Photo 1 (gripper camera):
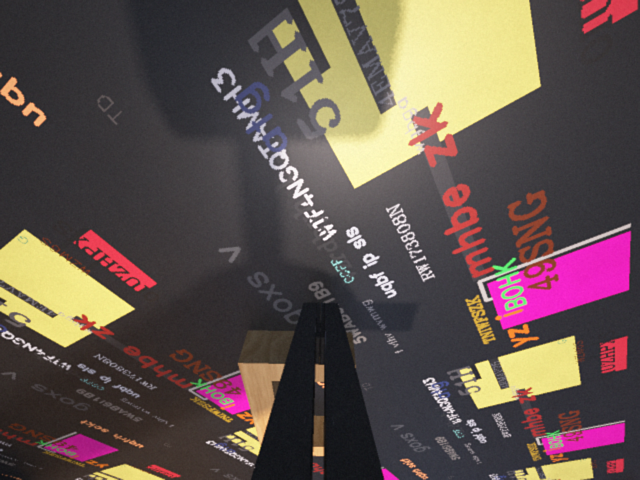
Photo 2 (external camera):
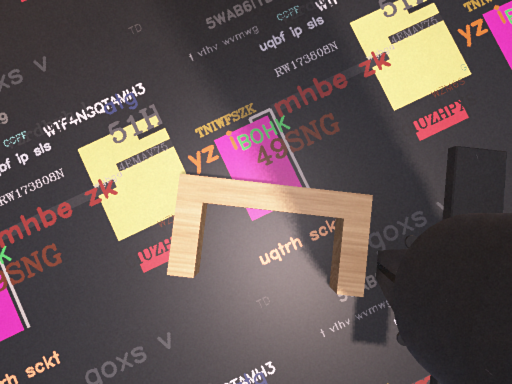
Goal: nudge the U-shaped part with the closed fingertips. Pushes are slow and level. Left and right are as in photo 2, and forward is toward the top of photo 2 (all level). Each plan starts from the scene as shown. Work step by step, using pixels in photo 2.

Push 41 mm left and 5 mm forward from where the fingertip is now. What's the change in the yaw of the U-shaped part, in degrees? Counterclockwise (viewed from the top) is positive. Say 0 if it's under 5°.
Center of mass: (271, 218)
Path: (391, 265) to (318, 257)
Looking along the push, its line passes 19 mm left of the center of mass.
Pushing on the left turns it clockwise.
Answer: -6

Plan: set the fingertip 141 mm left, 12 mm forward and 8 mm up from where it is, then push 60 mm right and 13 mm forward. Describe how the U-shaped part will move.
Center of mass: (271, 218)
Path: (136, 245) to (248, 221)
Looking along the push, its line passes 1 mm left of the center of mass.
That leaves almost no lever to turn it.
Answer: It slides along with almost no turn.

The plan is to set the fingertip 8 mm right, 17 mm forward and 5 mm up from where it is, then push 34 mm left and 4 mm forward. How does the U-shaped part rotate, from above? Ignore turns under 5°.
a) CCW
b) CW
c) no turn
Center of mass: (271, 218)
Path: (408, 235) to (346, 228)
Looking along the push, its line passes 1 mm left of the center of mass.
That leaves almost no lever to turn it.
Answer: c

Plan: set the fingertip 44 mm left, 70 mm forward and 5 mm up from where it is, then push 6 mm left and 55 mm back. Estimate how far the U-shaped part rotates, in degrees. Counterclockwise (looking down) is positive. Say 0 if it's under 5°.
Center of mass: (271, 218)
Path: (313, 140) to (303, 239)
Looking along the push, its line passes 19 mm left of the center of mass.
Pushing on the left turns it clockwise.
Answer: -25

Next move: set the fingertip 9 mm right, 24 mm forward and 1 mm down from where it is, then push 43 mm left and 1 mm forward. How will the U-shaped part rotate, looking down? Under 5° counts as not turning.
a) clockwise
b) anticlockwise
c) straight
Center of mass: (271, 218)
Path: (406, 222) to (330, 220)
The line of the push goes through the center of mass.
That leaves almost no lever to turn it.
Answer: c

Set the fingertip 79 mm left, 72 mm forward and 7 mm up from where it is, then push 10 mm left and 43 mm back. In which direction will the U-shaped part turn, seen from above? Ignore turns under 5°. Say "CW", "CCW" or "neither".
Center of mass: (271, 218)
Path: (250, 135) to (232, 212)
Looking along the push, its line passes 22 mm right of the center of mass.
Pushing on the right turns it counterclockwise.
Answer: CCW
